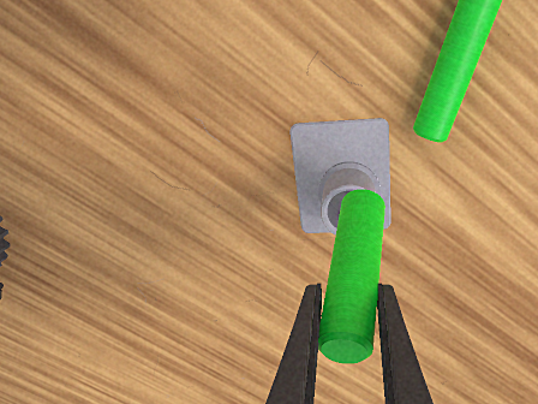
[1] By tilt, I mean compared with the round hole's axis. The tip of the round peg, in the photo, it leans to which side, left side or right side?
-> right
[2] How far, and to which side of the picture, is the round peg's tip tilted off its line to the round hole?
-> 7° to the right
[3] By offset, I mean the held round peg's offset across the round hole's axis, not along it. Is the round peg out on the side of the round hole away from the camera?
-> No
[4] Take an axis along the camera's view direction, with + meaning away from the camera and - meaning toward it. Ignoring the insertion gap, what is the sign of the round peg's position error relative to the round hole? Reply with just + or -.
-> -
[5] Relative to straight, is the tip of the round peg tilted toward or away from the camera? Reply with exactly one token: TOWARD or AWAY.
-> TOWARD
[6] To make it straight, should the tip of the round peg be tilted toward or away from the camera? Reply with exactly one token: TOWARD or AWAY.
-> AWAY
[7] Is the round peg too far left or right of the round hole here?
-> right
